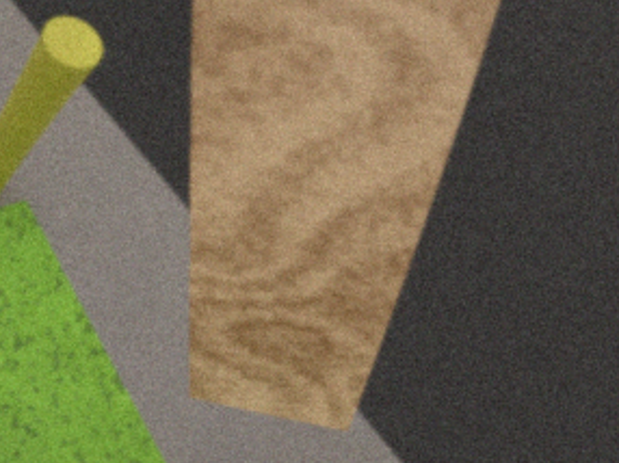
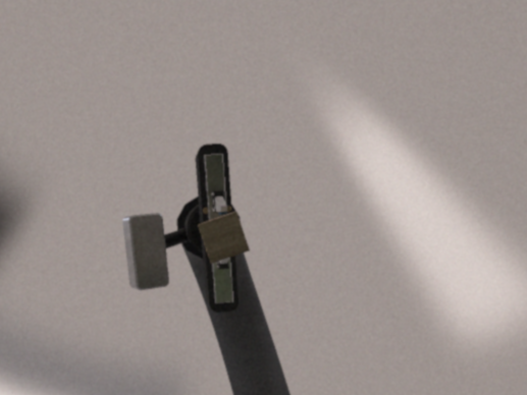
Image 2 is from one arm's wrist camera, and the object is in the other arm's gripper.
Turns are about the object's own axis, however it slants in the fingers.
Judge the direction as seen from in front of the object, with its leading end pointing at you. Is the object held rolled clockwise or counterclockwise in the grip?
counterclockwise

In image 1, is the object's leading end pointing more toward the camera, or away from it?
away

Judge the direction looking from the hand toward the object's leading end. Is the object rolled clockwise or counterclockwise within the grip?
clockwise

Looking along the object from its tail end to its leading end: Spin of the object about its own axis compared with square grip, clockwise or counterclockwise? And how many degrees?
14° clockwise
